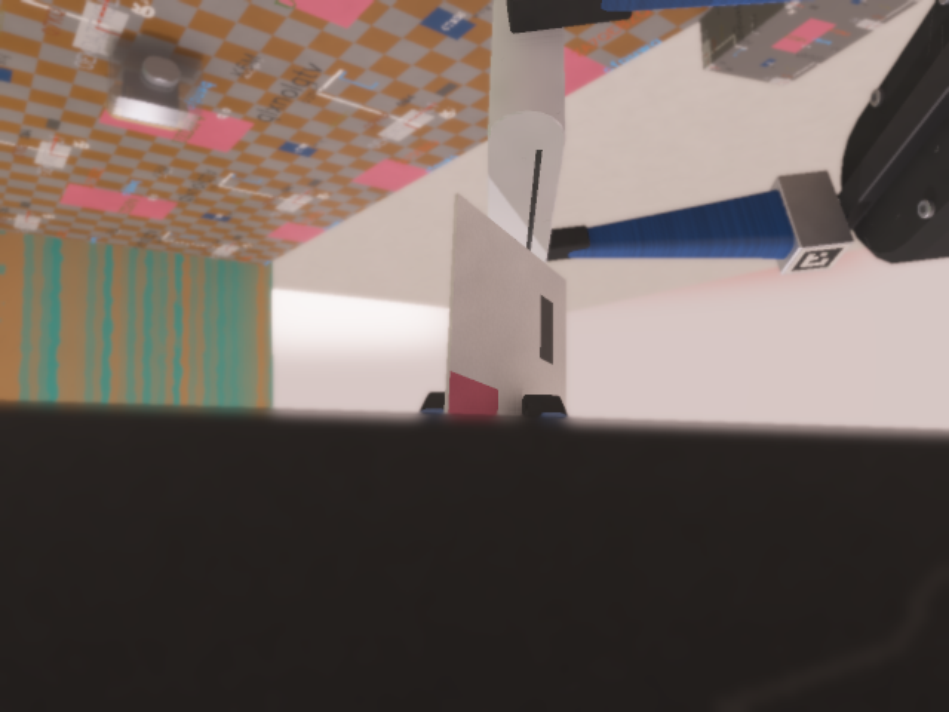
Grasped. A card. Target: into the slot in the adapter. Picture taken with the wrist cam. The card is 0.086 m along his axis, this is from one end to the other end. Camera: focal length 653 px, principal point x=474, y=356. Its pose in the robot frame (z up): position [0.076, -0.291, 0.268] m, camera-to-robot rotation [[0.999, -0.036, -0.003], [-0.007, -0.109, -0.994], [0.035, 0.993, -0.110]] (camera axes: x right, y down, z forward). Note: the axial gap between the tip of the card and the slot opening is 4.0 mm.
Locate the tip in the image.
x=518, y=242
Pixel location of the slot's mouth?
x=530, y=226
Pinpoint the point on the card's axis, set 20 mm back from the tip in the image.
x=516, y=321
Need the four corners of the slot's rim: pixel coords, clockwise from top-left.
x=535, y=153, x=542, y=153, x=527, y=280, x=522, y=280
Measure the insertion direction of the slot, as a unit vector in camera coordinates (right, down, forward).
[0.04, -0.92, 0.39]
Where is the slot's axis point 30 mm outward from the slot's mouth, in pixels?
x=529, y=340
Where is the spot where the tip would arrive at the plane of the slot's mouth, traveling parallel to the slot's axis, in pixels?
x=518, y=228
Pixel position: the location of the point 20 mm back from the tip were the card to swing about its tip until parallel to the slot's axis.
x=516, y=317
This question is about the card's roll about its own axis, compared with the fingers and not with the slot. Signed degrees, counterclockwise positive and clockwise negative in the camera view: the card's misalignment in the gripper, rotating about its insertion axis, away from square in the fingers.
30°
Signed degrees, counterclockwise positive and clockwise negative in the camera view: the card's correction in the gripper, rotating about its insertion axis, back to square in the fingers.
-30°
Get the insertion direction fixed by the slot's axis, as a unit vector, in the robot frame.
[0.07, -0.29, -0.96]
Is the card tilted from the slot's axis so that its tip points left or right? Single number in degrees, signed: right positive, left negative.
0
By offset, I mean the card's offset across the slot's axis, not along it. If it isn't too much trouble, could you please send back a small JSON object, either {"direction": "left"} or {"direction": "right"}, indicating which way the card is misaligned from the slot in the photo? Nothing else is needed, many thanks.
{"direction": "left"}
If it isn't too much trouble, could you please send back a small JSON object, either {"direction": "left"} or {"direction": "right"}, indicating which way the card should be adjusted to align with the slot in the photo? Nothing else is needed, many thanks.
{"direction": "right"}
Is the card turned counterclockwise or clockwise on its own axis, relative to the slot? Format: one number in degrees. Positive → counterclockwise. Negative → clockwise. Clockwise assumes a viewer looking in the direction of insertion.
30
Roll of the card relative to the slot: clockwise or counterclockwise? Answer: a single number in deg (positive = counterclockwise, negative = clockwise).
30
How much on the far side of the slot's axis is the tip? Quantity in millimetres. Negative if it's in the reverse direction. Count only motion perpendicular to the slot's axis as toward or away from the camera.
0.5
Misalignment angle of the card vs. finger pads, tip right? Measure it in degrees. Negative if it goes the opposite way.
0
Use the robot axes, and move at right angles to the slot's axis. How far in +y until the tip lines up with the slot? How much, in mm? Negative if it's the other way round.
0.7
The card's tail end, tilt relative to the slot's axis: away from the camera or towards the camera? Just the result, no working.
away
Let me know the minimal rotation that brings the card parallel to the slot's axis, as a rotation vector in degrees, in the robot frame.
[-8, 0, -1]
